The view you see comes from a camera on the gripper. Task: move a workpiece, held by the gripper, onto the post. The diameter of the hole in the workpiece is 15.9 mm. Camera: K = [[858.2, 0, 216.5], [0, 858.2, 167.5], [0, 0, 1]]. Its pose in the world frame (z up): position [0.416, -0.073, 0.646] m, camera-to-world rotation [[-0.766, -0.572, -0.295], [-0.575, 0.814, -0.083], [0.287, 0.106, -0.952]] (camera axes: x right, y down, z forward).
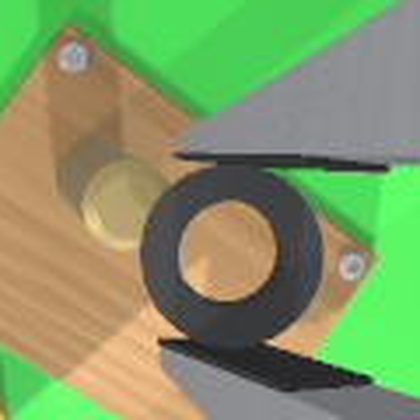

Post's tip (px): (131,206)
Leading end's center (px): (225,250)
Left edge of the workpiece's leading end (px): (140,254)
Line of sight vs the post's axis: 14 degrees
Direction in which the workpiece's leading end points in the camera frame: [-0.09, 0.02, 1.00]
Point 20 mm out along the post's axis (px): (158,228)

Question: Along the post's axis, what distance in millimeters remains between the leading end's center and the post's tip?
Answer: Can't tell exactly from nearly end-on: probably 0 to 12 mm. A look from the side would help.
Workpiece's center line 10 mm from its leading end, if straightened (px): (246,263)
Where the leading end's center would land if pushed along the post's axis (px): (210,240)

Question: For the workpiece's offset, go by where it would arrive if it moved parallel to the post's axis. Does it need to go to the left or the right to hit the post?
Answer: left

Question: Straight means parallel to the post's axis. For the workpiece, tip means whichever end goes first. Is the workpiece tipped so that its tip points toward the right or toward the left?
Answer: Its tip points toward the right.

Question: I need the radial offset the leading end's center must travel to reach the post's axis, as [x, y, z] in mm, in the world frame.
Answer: [14.4, 3.1, 0.0]

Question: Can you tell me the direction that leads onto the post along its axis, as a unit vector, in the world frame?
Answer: [0.00, 0.00, -1.00]

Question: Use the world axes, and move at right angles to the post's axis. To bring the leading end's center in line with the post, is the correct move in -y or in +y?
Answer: +y

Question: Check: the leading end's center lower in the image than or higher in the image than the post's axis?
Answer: Lower

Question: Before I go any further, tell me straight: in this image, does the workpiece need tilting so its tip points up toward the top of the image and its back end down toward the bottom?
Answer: Yes

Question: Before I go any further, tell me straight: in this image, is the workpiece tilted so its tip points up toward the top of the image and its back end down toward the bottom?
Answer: No

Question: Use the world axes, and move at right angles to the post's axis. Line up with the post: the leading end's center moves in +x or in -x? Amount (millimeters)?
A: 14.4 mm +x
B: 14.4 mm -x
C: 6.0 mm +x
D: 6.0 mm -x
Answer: A
